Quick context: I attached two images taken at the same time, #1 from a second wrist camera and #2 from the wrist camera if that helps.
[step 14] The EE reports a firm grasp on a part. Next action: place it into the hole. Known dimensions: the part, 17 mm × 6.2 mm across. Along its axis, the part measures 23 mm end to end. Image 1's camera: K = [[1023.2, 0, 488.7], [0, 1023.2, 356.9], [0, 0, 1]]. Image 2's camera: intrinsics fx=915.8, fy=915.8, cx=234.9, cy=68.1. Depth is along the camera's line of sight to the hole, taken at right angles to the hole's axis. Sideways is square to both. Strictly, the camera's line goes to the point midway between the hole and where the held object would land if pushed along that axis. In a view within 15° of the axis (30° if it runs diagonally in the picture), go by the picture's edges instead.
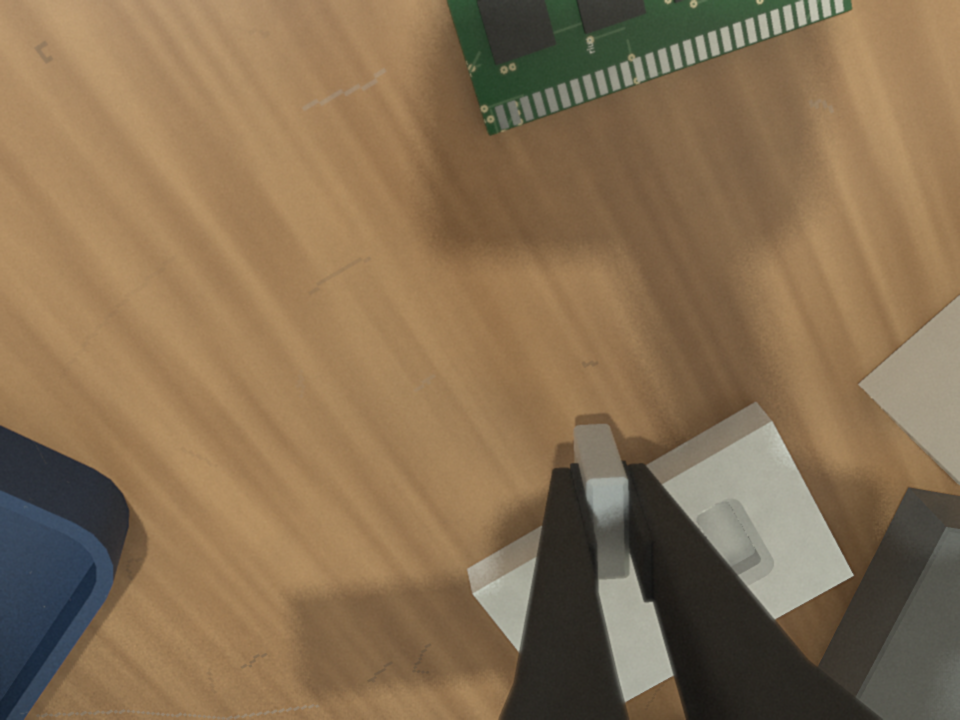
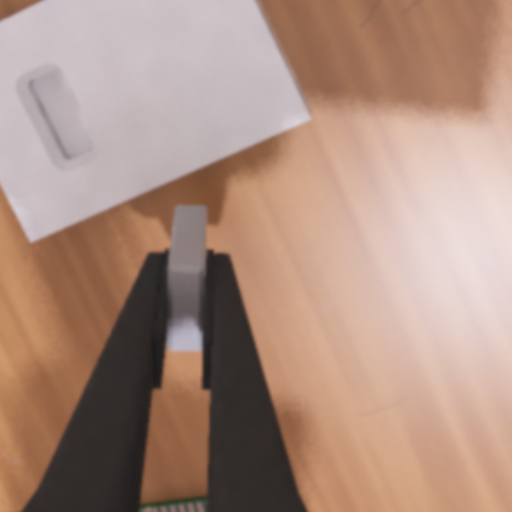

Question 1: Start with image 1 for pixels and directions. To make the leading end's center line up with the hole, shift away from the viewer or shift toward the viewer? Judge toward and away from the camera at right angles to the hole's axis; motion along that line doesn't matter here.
Away
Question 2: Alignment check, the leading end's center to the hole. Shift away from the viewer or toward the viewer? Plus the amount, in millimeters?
Away, 32.0 mm
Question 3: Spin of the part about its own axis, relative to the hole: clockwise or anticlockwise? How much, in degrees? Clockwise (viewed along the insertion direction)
Clockwise, 28 degrees
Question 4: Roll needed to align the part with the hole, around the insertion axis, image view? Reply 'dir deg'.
ccw 28
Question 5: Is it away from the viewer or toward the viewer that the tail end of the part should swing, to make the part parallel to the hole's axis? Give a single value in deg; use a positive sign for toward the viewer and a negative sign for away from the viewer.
-11
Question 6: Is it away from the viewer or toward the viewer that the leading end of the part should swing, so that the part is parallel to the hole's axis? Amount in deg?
Toward, 11 degrees
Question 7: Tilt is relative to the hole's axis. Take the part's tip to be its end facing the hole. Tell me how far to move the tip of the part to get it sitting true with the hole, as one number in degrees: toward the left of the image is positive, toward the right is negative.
3°
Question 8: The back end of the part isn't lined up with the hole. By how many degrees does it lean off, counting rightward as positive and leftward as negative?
-3°
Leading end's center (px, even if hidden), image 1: (592, 468)
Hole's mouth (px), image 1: (732, 545)
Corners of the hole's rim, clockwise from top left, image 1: (697, 523), (730, 504), (766, 567), (735, 584)
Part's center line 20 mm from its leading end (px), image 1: (606, 521)
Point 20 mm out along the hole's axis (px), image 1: (775, 615)
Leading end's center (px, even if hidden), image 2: (191, 242)
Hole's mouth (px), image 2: (57, 118)
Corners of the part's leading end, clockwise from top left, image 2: (179, 206), (203, 207), (202, 277), (179, 276)
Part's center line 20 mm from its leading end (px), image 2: (186, 300)
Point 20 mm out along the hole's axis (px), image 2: (21, 143)
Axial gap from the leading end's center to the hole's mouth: 2.5 mm
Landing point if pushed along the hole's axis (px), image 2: (193, 238)
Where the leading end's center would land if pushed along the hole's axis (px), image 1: (589, 461)
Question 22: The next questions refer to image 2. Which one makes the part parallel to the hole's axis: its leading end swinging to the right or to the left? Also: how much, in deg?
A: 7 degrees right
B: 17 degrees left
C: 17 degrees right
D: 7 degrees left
A
